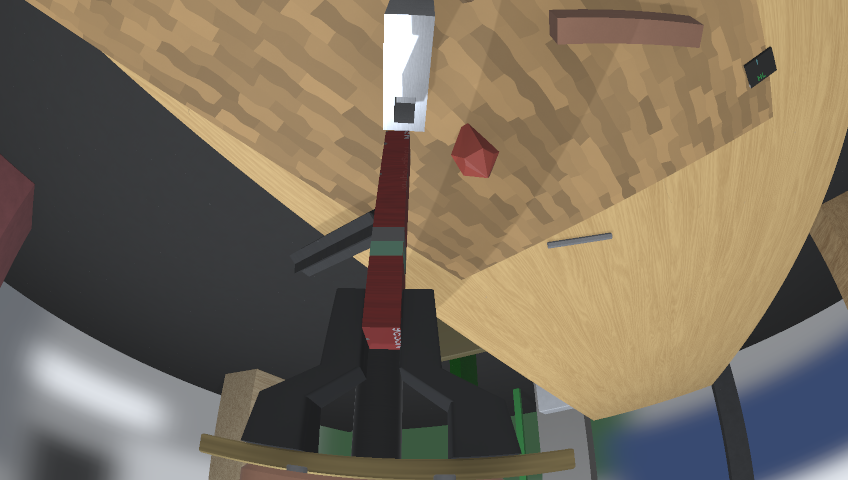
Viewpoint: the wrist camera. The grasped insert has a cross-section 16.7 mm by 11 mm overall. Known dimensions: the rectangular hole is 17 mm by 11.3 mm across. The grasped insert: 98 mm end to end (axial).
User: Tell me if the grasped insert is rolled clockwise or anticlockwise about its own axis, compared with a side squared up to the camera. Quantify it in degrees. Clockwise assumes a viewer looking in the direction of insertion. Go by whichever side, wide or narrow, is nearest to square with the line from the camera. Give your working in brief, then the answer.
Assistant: Across its tip, its midline runs from (387, 145) to (410, 144)
Square to the camera, that would run from (387, 143) to (410, 145)
So it's rolled about 7° anticlockwise
Answer: anticlockwise, 7 degrees

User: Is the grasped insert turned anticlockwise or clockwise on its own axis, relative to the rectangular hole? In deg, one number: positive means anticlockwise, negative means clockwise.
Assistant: 4

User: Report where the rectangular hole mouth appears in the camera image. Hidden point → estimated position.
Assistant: (404, 110)

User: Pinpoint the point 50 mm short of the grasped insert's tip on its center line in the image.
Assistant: (391, 222)

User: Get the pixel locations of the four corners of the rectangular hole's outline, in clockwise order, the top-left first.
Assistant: (394, 96), (415, 97), (413, 123), (393, 122)

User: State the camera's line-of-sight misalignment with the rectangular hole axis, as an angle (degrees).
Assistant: 31 degrees

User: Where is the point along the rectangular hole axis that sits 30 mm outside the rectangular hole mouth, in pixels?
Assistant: (401, 142)

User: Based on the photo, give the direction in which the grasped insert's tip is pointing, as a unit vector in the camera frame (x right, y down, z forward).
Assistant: [0.00, -0.78, 0.62]

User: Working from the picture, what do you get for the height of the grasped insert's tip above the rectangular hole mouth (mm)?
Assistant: 32.8 mm

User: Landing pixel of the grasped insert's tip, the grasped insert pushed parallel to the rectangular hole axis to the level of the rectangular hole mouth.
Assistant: (402, 109)

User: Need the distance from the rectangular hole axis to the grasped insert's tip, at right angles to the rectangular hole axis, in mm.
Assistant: 1.4 mm
